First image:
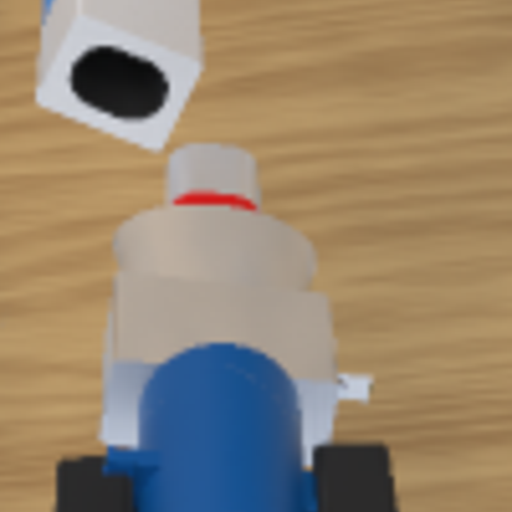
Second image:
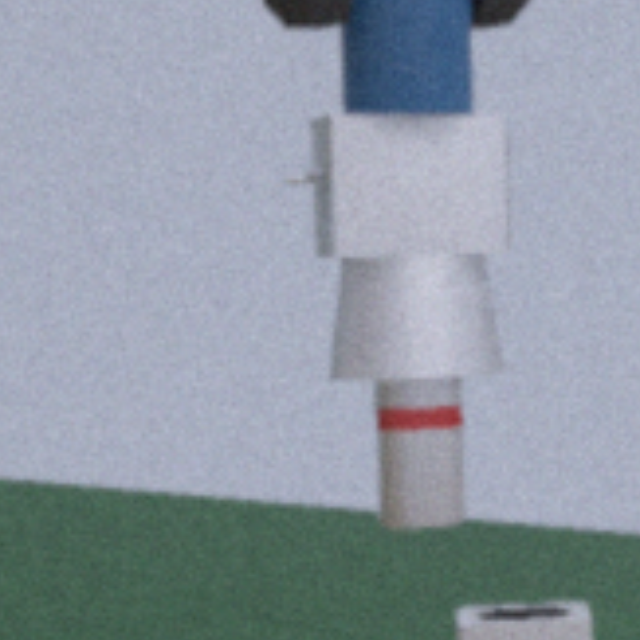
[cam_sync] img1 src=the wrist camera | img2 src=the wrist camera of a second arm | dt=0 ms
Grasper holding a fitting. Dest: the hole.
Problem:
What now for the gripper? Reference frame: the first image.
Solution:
Roll the fitting 17° clockwise, as seen from its back end. Move the fitting 0.007 m to the left and 0.004 m nearer to the camera. Then guide it straight in.
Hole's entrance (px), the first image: (119, 83)
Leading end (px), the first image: (212, 170)
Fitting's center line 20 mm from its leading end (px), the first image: (216, 310)
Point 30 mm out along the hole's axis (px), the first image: (115, 283)
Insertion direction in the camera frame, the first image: [-0.07, -0.31, 0.95]
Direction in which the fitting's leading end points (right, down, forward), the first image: [-0.06, -0.32, 0.95]
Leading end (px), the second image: (423, 524)
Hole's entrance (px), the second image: (523, 613)
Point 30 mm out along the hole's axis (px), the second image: (509, 241)
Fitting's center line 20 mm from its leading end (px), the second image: (414, 274)
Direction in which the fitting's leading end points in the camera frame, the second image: [0.03, 1.00, 0.06]
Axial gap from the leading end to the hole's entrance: 0.008 m
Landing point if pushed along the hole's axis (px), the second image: (426, 617)
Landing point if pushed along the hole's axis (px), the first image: (210, 123)
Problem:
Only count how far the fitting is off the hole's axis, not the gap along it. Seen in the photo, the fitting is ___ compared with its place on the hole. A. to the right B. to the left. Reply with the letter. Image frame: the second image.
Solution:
B
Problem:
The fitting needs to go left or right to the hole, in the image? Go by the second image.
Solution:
Right
